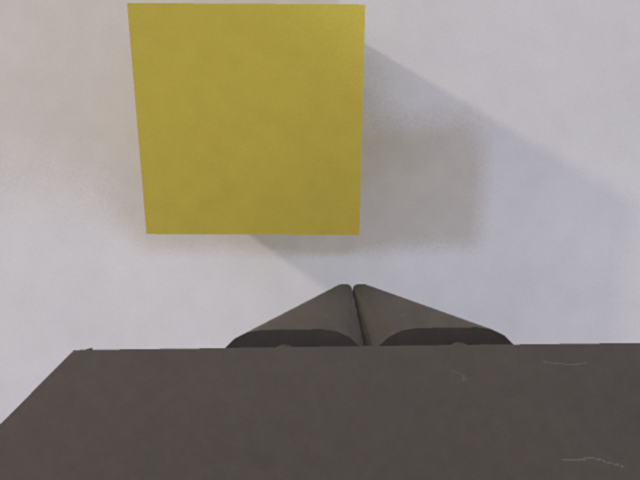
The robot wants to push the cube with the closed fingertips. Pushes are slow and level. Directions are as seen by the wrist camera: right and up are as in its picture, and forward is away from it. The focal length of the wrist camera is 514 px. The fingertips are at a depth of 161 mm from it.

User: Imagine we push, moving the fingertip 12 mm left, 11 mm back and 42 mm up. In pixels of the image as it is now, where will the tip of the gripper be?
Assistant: (313, 158)

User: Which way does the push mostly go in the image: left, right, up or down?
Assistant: up

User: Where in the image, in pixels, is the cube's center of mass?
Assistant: (261, 121)

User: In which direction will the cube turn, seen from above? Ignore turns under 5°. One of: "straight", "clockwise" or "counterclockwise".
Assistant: counterclockwise
